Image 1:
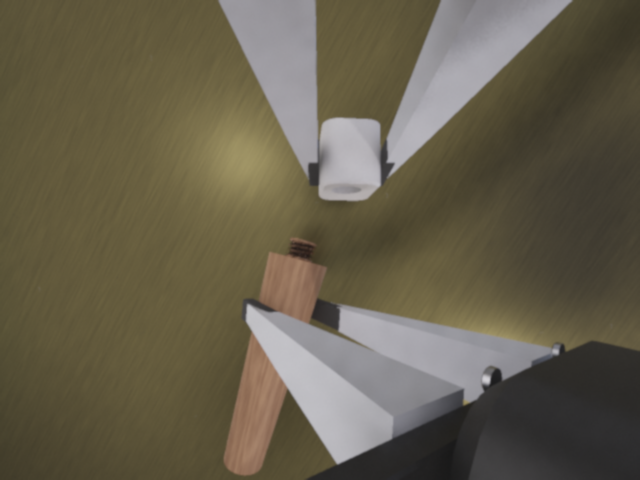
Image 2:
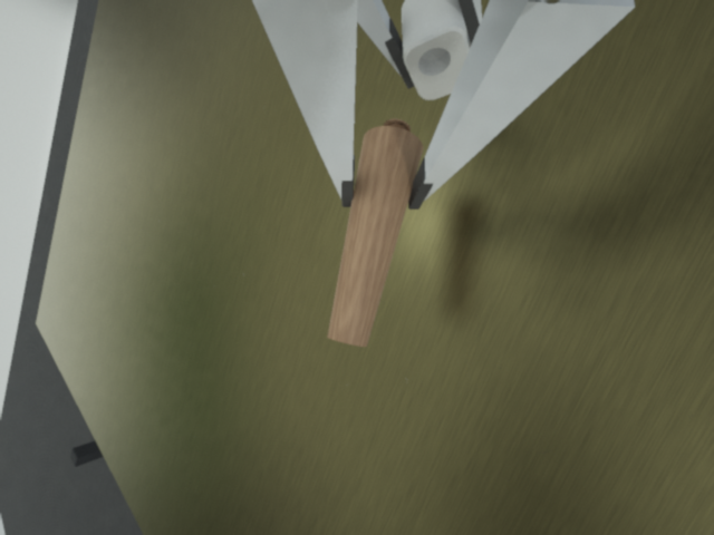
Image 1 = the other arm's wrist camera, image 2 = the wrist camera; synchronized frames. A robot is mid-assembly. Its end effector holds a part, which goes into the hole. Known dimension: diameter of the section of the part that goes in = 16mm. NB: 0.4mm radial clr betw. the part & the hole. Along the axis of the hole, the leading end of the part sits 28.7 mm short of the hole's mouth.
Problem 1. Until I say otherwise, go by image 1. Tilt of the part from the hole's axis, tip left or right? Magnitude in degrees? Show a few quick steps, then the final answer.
Tip at [303, 241]
50 mm back along its center line: [279, 329]
If it were straight, that would be at [302, 332]
The difference has a component of 22.9 px left
At about 1.83 px/mm, that's 22.9 / 1.83 = 12.5 mm
Its back end leans asin(12.5 / 50) = 14° that way, so its tip points right
So: right, 14°
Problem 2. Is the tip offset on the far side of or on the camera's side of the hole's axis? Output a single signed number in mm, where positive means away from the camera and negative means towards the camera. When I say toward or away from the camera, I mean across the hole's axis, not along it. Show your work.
Image 1: tip at [303, 241], hole at [346, 190]
Image 2: tip at [397, 127], hole at [434, 62]
Let g be the gap along the axis, d the offset away from image 1's camera, and s the offset to the right in image 1
s ≈ -23.9 mm
In image 1 it looks 27.8 mm out along the axis: 0.97 g + 0.25 d + 0.02 s = 27.8
In image 2 it looks 25.8 mm out along the axis: 0.68 g + 0.71 d - 0.21 s = 25.8
Solving: g = 28.7 mm, d = 1.8 mm
So: 1.8
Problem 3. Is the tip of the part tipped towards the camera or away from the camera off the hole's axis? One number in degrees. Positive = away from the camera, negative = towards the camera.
2
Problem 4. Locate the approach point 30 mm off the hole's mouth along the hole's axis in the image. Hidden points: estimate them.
[346, 243]
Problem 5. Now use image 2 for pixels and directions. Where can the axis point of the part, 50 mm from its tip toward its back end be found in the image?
[377, 212]
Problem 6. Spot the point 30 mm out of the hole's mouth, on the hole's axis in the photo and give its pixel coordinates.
[438, 109]
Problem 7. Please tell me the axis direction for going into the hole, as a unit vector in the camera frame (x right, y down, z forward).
[0.00, -0.96, 0.27]
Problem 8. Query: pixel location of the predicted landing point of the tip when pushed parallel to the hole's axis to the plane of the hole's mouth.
[395, 85]
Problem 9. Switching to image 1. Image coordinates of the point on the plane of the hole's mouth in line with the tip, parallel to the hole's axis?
[304, 191]
